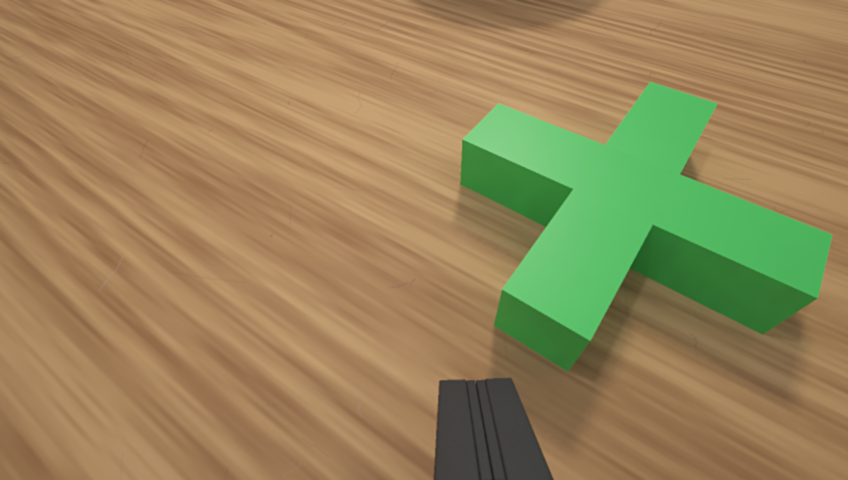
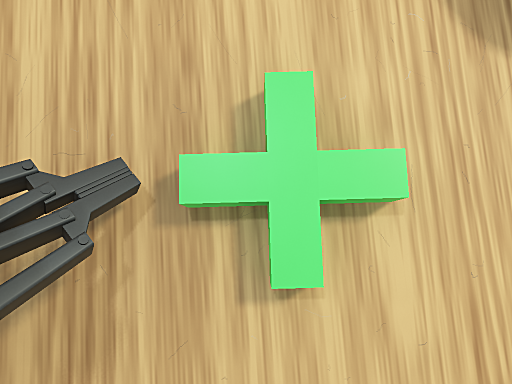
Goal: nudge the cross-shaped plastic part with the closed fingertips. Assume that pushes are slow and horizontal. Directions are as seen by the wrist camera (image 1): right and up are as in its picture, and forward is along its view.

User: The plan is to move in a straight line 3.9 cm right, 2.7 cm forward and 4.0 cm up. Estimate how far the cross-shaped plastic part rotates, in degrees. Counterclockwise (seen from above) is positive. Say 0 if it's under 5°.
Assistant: 0
